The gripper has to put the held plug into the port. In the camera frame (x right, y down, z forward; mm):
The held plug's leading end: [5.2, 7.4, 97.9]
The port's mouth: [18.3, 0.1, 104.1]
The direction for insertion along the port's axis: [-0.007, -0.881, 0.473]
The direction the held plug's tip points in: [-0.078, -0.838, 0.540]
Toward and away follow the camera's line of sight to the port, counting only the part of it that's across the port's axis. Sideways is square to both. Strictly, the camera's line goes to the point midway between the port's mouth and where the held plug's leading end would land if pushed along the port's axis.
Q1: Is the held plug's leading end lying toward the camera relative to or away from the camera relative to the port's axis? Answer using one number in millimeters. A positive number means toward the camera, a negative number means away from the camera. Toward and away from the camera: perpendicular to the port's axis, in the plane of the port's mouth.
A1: 3.7

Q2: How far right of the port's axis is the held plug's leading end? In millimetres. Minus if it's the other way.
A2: -12.8

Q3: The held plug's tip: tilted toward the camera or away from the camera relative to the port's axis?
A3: away

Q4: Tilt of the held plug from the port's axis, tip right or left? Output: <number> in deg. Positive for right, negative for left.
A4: -5
